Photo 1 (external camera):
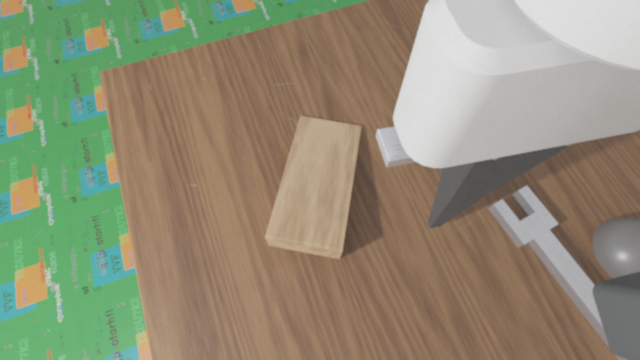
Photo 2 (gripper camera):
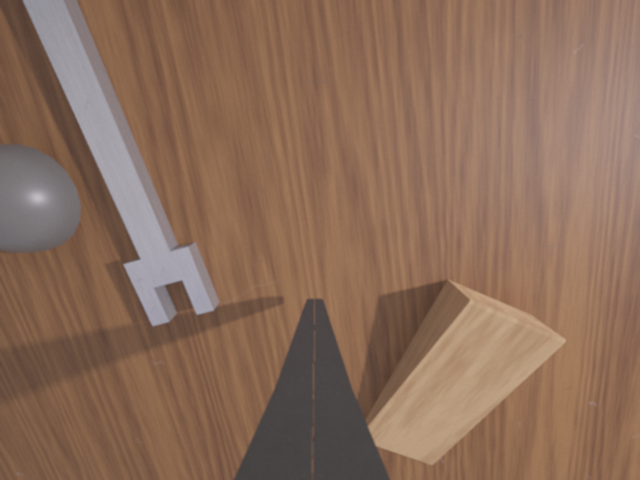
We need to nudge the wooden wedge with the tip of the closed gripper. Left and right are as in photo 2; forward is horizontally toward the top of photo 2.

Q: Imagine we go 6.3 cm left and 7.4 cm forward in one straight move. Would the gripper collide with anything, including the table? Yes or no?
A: No
